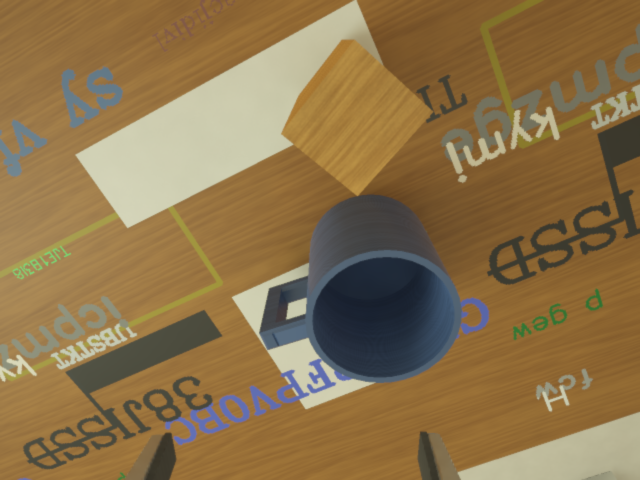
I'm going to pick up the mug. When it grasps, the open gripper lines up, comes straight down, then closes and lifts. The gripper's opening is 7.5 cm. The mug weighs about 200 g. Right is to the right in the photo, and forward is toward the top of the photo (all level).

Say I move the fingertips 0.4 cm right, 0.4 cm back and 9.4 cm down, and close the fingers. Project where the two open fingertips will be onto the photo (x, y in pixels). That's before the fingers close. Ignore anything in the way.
(239, 299) and (390, 298)

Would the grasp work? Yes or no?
Yes
